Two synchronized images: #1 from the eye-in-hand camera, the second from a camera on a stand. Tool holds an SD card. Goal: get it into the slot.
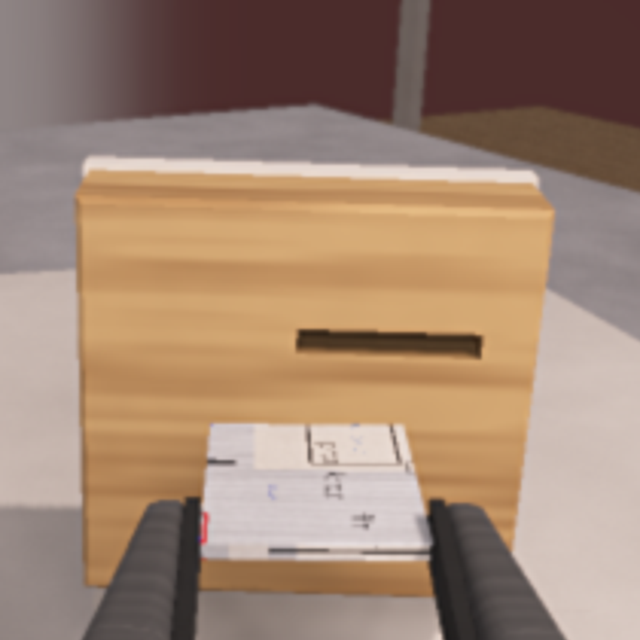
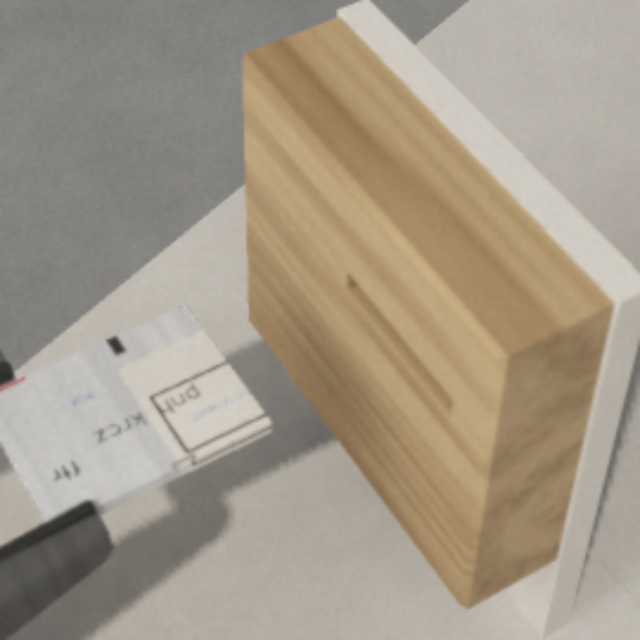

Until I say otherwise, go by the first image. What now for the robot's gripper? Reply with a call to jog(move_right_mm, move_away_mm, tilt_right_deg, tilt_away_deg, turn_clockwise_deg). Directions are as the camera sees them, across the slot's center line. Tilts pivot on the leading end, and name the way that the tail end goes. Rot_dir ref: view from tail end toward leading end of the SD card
jog(12.5, -2.5, 0, 0, 1)
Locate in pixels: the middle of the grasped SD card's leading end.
[306, 431]
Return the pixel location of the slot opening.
[389, 344]
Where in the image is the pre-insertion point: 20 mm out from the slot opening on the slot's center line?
[403, 397]
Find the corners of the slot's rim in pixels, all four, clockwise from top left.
[296, 328], [483, 334], [481, 359], [295, 353]
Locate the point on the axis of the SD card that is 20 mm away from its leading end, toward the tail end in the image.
[312, 501]
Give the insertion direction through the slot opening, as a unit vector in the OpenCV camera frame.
[0.01, -0.41, 0.91]
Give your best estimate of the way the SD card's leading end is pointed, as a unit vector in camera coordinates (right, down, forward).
[0.01, -0.41, 0.91]
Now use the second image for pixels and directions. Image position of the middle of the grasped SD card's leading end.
[228, 365]
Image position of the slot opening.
[398, 342]
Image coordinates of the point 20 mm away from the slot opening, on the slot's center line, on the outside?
[269, 404]
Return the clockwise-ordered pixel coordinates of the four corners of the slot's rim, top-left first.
[347, 272], [453, 400], [451, 417], [347, 289]
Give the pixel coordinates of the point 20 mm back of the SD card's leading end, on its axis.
[96, 426]
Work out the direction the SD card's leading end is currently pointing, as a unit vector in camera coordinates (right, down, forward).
[0.86, -0.36, 0.36]
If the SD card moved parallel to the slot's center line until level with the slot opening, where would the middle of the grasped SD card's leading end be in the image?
[350, 309]
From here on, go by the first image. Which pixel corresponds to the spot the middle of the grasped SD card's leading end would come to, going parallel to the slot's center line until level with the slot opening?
[302, 376]
